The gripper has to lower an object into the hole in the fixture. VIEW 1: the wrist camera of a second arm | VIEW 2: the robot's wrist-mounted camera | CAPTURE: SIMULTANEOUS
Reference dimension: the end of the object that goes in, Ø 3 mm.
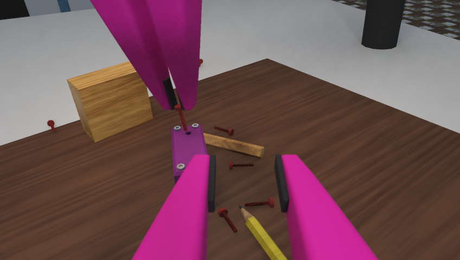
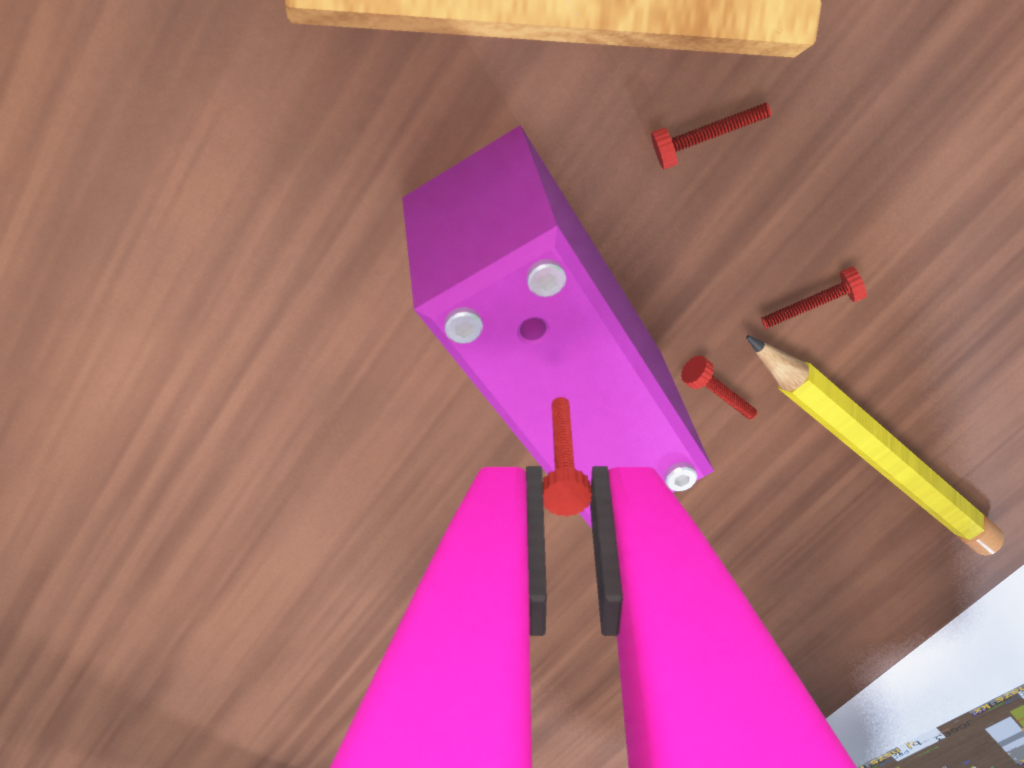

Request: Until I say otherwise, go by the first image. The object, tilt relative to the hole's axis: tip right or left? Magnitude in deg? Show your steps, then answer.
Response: Tip at (185, 130)
20 mm back along its center line: (179, 107)
If it were straight, that would be at (182, 107)
The difference has a component of 3.2 px left
At about 1.35 px/mm, that's 3.2 / 1.35 = 2.4 mm
Its tail end leans asin(2.4 / 20) = 7° that way, so its tip points right
So: 7 deg right
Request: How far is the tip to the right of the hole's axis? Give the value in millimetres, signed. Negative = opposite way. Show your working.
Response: Tip at (185, 130), hole at (188, 133)
Gap along the axis ≈ 8.5 mm
Pushed straight in, it lands at (187, 139)
Its miss has a component of 2.0 px left
Scale that way ≈ 1.25 px/mm
Offset = 2.0 / 1.25 = 1.6 mm
So: -1.6
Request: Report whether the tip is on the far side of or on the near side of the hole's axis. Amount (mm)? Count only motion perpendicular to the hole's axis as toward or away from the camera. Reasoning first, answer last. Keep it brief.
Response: The first image: tip at (185, 130), hole at (188, 133)
The second image: tip at (560, 403), hole at (533, 331)
Let g be the gap along the axis, d the offset away from the first image's camera, and s the offset to the right in the first image
s ≈ -1.6 mm
In the first image it looks 2.4 mm out along the axis: 0.84 g + 0.54 d = 2.4
In the second image it looks 12.3 mm out along the axis: 0.58 g - 0.78 d - 0.24 s = 12.3
Solving: g = 8.6 mm, d = -8.9 mm
So: 8.9 mm to the near side
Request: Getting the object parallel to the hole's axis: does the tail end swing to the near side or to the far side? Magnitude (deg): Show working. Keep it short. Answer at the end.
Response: If it were straight, the object would be seen about 58° from end-on
It's seen about 62° from end-on
Its tail end leans 62 - 58 = 4° to the far side, so its tip points to the near side
So: 4 deg to the near side
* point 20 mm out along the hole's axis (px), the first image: (185, 111)
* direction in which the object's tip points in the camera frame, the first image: [0.18, 0.86, 0.48]
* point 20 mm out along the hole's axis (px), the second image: (555, 408)
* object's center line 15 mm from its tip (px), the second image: (564, 467)
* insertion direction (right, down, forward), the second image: [-0.14, -0.60, 0.79]
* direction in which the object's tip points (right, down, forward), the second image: [0.00, -0.61, 0.79]
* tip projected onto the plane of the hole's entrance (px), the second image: (551, 371)
